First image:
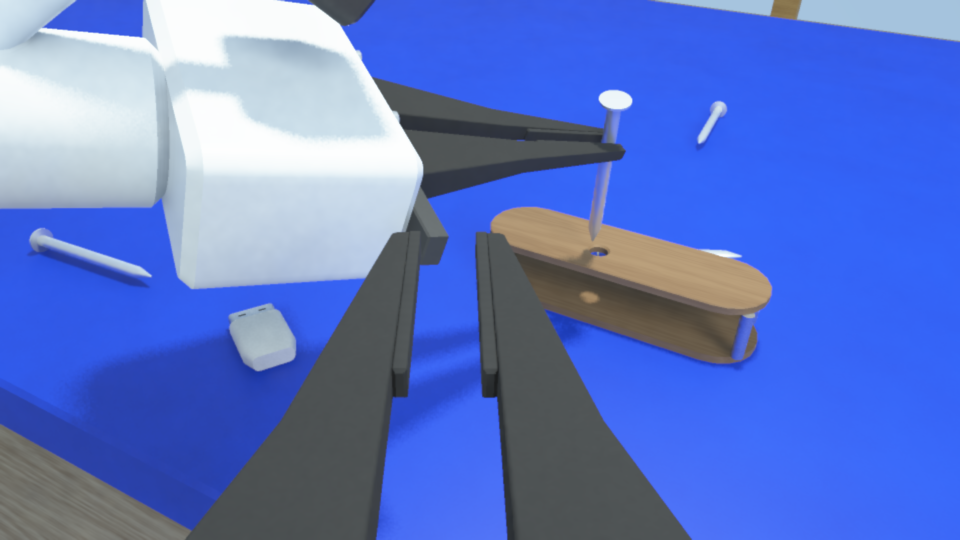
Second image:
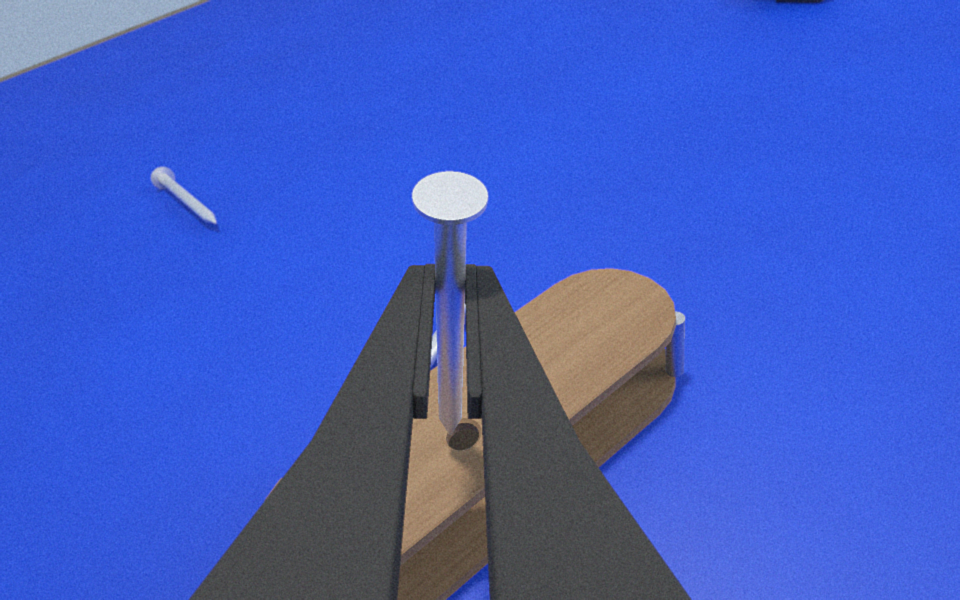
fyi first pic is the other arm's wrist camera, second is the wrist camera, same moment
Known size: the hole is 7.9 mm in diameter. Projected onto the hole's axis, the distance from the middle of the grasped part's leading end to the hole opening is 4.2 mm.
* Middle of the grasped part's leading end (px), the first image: [592, 240]
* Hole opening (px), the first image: [598, 250]
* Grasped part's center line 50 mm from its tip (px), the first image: [608, 143]
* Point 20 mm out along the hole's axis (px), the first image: [604, 208]
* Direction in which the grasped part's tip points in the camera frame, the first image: [0.00, 0.68, 0.74]
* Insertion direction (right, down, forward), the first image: [-0.02, 0.84, 0.55]
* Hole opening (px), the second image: [461, 434]
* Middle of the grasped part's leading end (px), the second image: [450, 433]
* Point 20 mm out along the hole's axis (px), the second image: [442, 377]
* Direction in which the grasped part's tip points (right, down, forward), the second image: [-0.03, 0.67, 0.74]
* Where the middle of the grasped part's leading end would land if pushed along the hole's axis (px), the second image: [454, 444]
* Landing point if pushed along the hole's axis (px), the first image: [591, 249]

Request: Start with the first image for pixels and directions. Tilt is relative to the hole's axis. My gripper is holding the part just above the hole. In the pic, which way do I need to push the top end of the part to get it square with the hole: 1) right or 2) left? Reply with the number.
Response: 2

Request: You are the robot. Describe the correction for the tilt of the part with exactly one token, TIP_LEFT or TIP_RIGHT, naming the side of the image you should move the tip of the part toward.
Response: TIP_RIGHT

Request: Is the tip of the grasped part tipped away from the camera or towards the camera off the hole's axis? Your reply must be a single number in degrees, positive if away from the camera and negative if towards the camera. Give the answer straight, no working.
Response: 14.2
